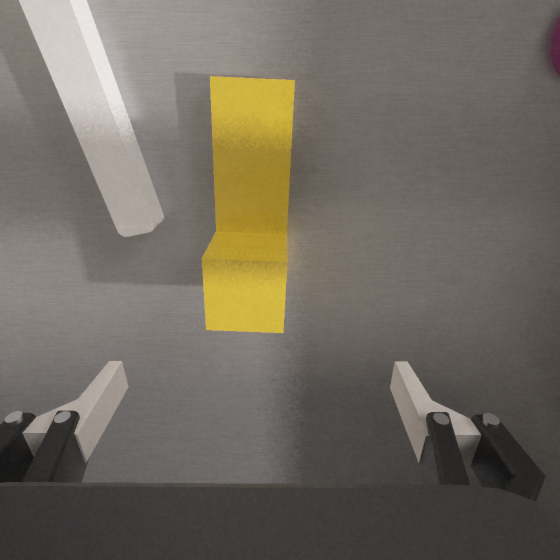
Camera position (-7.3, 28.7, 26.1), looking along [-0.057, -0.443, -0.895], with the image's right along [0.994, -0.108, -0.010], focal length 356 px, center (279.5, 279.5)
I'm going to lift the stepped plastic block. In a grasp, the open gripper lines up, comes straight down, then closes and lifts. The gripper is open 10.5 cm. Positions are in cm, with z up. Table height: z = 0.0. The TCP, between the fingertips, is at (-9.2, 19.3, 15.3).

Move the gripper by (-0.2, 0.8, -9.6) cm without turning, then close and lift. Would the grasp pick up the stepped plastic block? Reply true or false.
true

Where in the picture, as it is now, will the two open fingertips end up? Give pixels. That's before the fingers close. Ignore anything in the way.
(179, 260) and (347, 260)

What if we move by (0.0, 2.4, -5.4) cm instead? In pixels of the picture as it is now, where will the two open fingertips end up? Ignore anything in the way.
(153, 263) and (364, 263)
